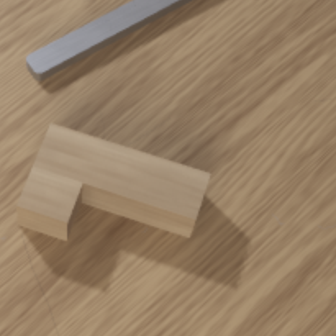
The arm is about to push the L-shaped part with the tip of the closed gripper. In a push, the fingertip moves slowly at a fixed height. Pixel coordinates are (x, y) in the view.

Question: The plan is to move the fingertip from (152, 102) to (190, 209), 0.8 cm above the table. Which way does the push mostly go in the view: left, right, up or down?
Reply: down

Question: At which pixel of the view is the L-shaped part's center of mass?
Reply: (105, 185)

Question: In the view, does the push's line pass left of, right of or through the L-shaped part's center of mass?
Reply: Right of it

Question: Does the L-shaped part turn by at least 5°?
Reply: Yes.
